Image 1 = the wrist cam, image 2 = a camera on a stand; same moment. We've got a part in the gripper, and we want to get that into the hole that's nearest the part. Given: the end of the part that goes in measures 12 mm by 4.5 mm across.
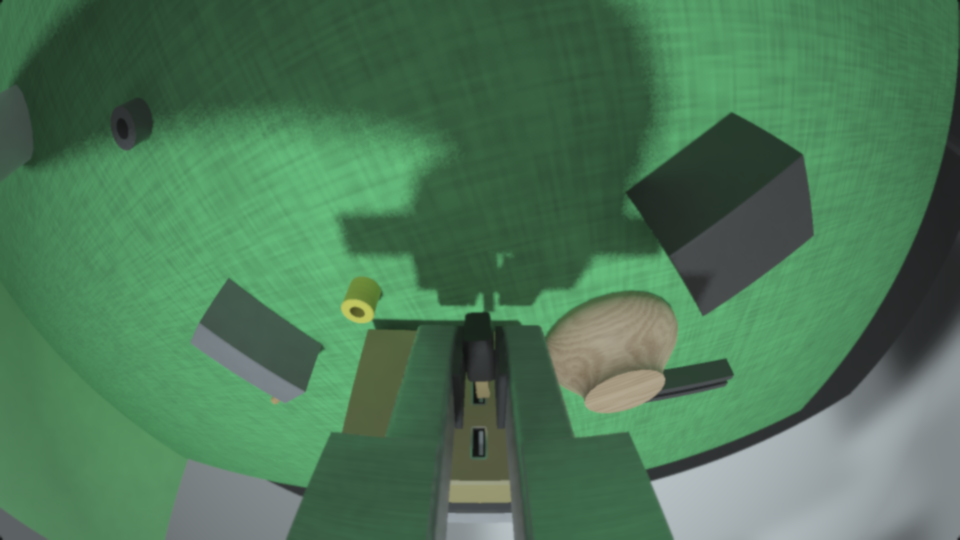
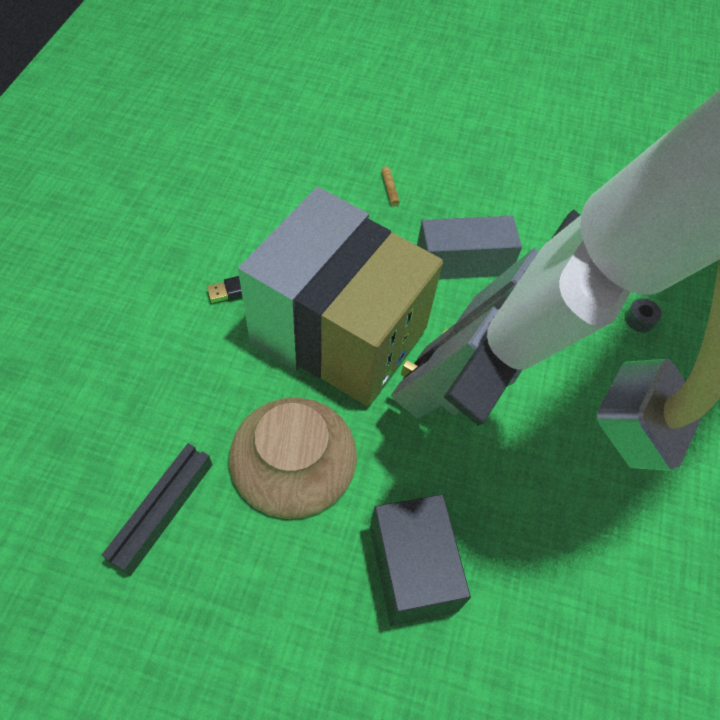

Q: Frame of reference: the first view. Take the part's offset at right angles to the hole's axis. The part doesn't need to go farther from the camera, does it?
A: Yes, it does.

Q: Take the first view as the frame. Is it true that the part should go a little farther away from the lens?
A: Yes

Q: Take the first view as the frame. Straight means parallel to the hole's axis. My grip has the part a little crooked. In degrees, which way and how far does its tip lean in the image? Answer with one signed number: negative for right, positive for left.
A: -4°

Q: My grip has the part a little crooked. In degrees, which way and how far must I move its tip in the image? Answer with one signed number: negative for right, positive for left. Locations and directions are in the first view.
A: 4°

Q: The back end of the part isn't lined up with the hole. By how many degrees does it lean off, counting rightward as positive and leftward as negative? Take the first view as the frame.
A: -4°

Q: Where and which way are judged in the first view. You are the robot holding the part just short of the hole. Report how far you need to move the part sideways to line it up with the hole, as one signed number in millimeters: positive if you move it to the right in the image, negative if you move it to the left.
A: -1.8 mm

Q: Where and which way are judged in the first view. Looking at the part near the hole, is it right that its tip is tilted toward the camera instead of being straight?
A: Yes
